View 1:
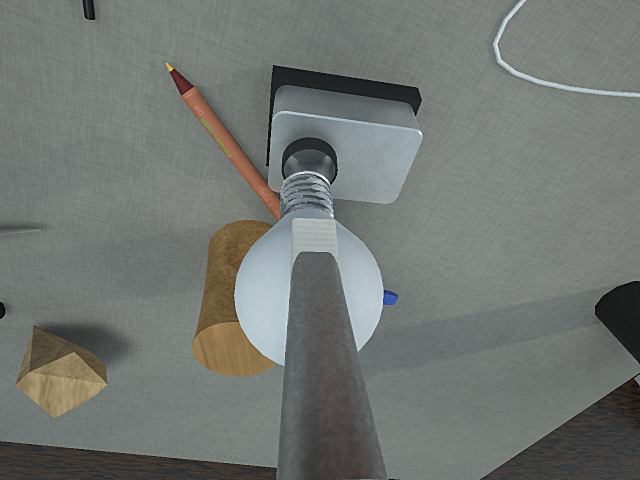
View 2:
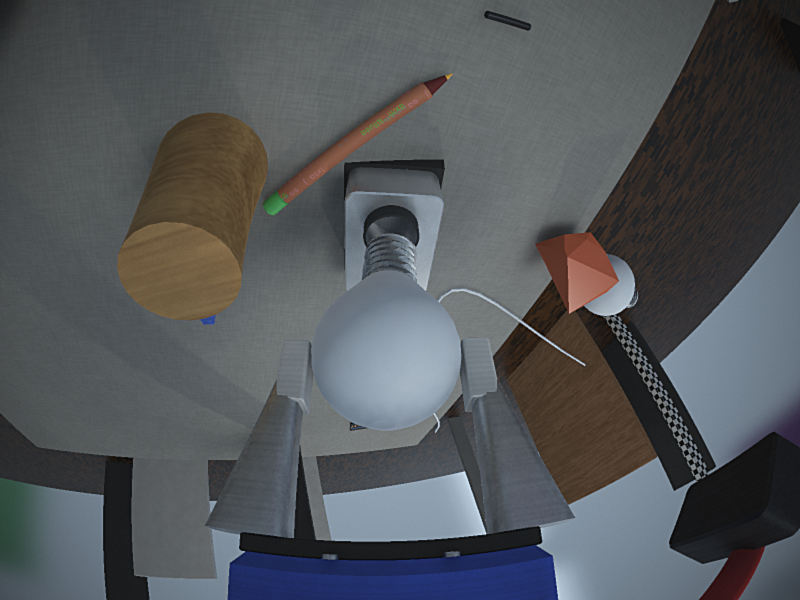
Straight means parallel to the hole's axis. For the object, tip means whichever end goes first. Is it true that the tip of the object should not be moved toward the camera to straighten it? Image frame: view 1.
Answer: Yes
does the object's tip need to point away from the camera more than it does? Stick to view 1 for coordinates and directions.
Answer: yes
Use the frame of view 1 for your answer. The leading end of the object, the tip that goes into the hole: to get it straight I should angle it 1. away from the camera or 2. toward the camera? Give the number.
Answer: 1
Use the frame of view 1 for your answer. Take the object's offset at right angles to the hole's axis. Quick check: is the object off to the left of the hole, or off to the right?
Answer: It's off to the left.
